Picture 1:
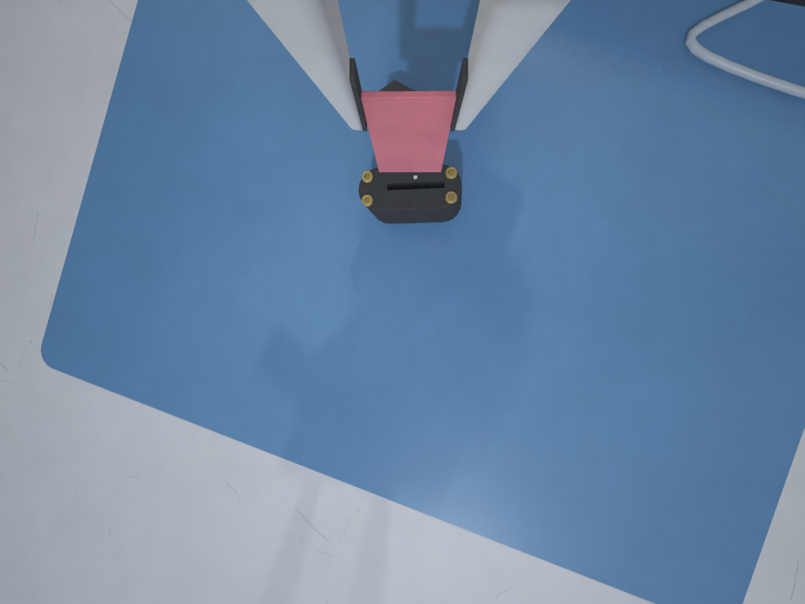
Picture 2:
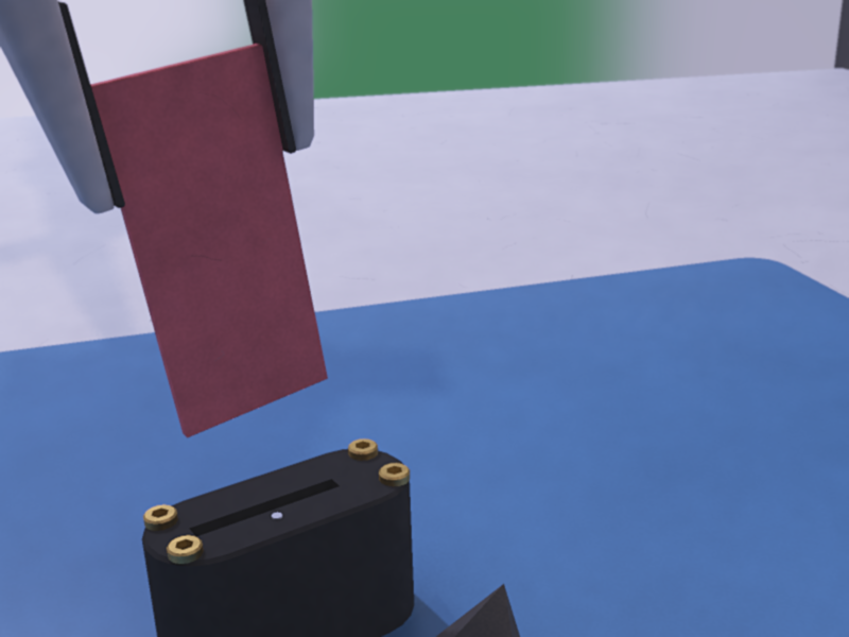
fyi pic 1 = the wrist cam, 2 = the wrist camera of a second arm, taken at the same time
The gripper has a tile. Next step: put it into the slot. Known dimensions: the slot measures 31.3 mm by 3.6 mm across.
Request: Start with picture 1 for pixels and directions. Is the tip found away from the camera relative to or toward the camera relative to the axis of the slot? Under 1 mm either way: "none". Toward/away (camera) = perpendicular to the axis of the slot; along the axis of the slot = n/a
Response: none
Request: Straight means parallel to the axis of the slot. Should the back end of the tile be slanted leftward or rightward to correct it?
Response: It should be slanted leftward.
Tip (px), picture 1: (410, 170)
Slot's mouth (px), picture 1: (415, 185)
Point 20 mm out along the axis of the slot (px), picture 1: (410, 172)
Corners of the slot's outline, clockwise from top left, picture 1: (387, 183), (444, 181), (444, 187), (387, 190)
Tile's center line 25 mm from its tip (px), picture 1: (409, 148)
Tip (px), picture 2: (257, 405)
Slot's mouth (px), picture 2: (266, 506)
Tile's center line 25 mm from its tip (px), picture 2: (229, 287)
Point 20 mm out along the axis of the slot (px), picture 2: (257, 417)
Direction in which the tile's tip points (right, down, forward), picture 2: [0.13, 0.89, 0.44]
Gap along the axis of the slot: 22.6 mm
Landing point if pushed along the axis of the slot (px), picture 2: (267, 507)
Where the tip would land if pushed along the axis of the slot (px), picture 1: (415, 185)
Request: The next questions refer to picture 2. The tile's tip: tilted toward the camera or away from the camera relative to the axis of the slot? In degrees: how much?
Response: Away, 3 degrees
